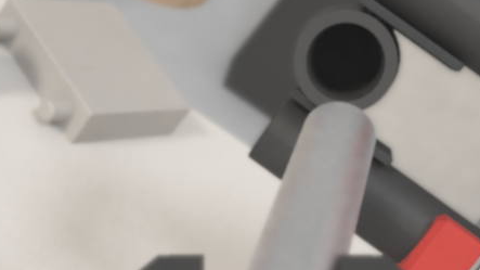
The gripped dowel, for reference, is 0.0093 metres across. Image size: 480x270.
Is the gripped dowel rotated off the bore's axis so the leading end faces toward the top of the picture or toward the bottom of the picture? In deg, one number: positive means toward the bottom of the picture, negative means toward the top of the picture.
-21

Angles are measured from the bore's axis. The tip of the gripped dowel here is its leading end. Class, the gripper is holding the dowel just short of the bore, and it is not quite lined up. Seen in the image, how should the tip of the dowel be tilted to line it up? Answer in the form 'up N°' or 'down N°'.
down 21°

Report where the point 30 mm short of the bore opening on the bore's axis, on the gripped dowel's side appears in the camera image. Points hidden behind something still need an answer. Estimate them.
x=341, y=72

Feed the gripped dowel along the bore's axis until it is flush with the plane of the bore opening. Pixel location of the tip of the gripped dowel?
x=340, y=126

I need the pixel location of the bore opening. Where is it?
x=345, y=62

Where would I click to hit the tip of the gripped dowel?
x=339, y=135

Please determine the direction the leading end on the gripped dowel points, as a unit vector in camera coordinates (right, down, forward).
[0.23, -0.49, 0.84]

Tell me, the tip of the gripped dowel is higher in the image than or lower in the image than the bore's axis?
Lower

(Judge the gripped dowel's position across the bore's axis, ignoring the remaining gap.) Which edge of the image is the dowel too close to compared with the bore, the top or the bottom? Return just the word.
bottom

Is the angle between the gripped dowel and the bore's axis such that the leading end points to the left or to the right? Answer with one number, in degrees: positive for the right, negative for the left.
7

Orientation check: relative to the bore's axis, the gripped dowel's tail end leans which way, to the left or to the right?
Left

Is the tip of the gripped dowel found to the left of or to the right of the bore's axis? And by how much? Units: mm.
0.5 mm left

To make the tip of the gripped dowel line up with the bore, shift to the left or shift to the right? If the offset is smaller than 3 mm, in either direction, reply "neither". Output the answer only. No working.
neither

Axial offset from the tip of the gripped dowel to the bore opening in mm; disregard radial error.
Hard to tell from nearly end-on: probably 4 to 17 mm. A look from the side would settle it.
